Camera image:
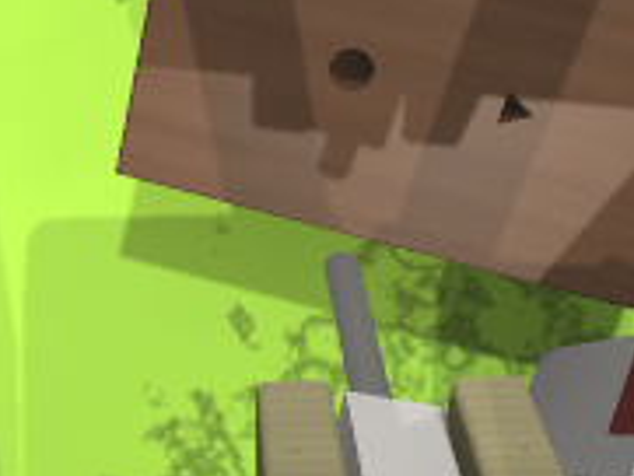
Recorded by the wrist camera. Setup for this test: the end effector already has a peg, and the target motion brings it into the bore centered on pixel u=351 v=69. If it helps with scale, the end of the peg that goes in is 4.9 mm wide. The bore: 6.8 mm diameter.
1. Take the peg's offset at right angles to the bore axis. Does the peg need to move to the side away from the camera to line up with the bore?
No
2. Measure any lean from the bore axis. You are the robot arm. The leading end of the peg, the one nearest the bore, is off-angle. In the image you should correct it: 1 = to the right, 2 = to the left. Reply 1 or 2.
1
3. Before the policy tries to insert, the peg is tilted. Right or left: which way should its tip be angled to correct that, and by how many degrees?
Right, 10 degrees
